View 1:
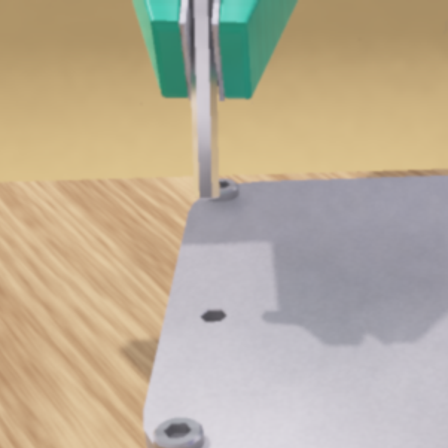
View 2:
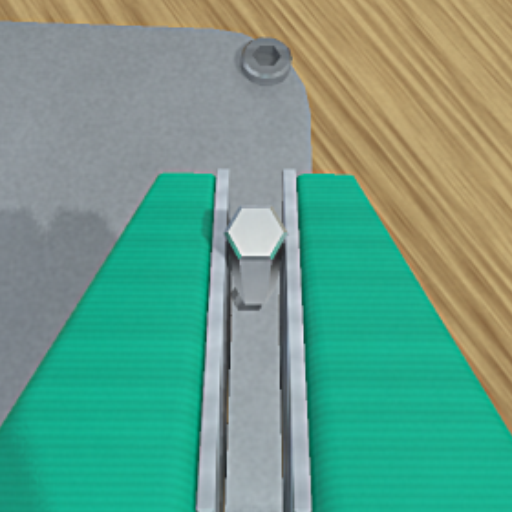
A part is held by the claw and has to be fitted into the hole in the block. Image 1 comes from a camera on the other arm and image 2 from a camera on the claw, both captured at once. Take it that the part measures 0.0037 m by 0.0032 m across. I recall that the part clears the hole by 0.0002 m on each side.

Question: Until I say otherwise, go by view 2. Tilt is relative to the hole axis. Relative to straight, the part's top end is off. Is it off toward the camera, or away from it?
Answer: toward

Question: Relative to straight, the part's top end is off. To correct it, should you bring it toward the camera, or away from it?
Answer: away

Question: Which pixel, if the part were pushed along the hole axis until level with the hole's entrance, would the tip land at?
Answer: [247, 346]

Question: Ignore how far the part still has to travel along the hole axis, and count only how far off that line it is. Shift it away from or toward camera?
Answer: Away

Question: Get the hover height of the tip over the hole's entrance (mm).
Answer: 16.6

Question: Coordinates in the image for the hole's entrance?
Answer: [248, 294]

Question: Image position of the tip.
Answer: [255, 287]

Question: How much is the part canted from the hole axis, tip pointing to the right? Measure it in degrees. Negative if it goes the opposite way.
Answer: 1

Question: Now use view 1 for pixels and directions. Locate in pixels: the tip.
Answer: [206, 197]

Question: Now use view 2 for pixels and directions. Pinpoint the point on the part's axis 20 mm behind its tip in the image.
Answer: [255, 258]

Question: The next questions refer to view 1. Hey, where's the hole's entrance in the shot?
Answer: [213, 315]

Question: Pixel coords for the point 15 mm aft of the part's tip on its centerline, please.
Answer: [204, 93]

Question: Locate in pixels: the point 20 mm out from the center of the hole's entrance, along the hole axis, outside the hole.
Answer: [200, 194]

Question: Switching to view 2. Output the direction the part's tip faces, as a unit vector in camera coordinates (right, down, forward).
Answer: [0.00, 0.19, 0.98]

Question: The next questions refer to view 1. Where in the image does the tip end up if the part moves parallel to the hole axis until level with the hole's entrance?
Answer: [217, 294]

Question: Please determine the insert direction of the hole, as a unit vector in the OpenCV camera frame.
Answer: [0.01, 0.83, 0.55]

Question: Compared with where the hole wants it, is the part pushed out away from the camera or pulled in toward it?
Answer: Pushed out
